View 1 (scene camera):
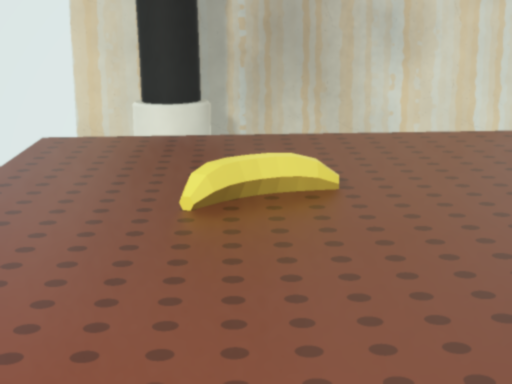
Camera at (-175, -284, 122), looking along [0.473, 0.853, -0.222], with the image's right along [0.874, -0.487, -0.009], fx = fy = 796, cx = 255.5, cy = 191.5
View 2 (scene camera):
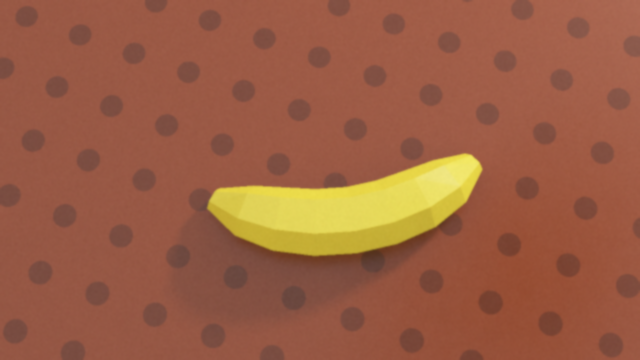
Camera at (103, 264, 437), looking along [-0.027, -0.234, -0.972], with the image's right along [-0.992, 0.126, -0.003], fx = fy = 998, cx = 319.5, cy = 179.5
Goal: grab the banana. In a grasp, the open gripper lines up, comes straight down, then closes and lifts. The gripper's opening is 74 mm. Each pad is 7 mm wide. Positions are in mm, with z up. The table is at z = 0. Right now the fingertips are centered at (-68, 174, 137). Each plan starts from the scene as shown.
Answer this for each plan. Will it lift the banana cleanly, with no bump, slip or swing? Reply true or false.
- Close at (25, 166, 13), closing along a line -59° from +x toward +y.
false
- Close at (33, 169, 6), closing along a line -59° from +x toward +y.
true
